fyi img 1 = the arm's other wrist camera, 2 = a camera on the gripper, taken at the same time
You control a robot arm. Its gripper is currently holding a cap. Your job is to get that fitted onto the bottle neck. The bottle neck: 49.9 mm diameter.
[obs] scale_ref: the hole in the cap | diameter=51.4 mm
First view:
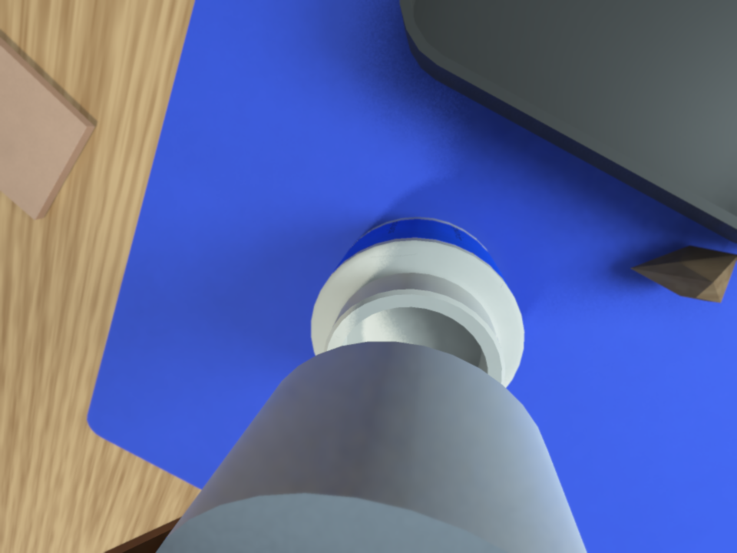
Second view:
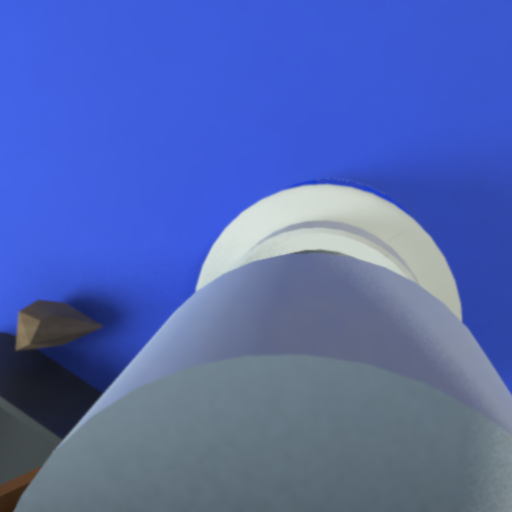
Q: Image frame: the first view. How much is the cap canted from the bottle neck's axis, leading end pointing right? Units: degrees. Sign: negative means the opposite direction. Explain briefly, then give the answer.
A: Leading end at (394, 471)
10 mm back along its center line: (387, 520)
If it were straight, that would be at (389, 523)
The difference has a component of 2.3 px left
At about 6.13 px/mm, that's 2.3 / 6.13 = 0.4 mm
Its rear end leans asin(0.4 / 10) = 2° that way, so its leading end points right
Answer: 2
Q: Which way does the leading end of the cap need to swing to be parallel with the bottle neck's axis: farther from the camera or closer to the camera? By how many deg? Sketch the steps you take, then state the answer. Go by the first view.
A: If it were straight, the cap would be seen about 50° from end-on
It's seen about 46° from end-on
Its rear end leans 50 - 46 = 4° closer to the camera, so its leading end points farther from the camera
Answer: 4° closer
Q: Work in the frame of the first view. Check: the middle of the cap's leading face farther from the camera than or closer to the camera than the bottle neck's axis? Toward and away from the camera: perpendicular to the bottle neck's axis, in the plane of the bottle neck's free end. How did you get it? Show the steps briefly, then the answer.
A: The first view: leading end at (394, 471), bottle neck at (410, 374)
The second view: leading end at (314, 439), bottle neck at (318, 345)
Let g be the gap along the axis, d the offset away from the first view's camera, and s the offset to the right in the first view
s ≈ -1.7 mm
In the first view it looks 18.1 mm out along the axis: 0.59 g + 0.81 d + 0.01 s = 18.1
In the second view it looks 12.4 mm out along the axis: 0.37 g - 0.92 d + 0.09 s = 12.4
Solving: g = 31.9 mm, d = -0.8 mm
Answer: Closer
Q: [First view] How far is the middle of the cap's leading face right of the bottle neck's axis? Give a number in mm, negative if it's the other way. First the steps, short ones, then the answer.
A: Leading end at (394, 471), bottle neck at (410, 374)
Gap along the axis ≈ 31.8 mm
Pushed straight on, it lands at (404, 371)
Its miss has a component of 6.4 px left
Scale that way ≈ 3.68 px/mm
Offset = 6.4 / 3.68 = 1.7 mm
Answer: -1.7
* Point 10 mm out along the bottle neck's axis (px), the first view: (408, 399)
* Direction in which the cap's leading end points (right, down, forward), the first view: [0.19, -0.29, 0.94]
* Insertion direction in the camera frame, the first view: [0.15, -0.35, 0.92]
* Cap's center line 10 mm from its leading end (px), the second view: (310, 492)
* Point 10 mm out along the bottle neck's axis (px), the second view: (315, 366)
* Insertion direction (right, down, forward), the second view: [0.12, 0.03, 0.99]
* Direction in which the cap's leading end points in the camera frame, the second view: [0.09, -0.04, 1.00]
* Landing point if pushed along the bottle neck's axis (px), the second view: (326, 350)
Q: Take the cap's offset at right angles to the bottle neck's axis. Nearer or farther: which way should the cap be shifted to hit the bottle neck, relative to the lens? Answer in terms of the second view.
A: Nearer
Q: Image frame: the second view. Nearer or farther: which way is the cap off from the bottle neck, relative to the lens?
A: Farther
